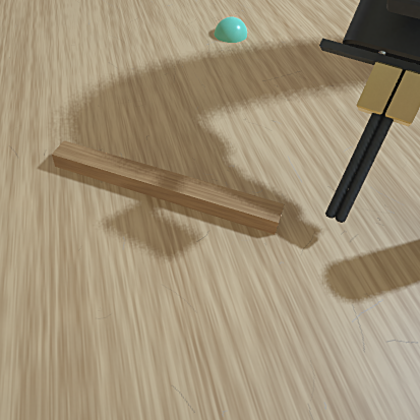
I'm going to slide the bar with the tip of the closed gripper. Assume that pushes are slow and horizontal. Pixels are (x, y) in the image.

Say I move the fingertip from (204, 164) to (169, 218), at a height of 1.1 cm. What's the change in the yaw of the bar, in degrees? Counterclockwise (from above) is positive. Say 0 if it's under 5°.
-28
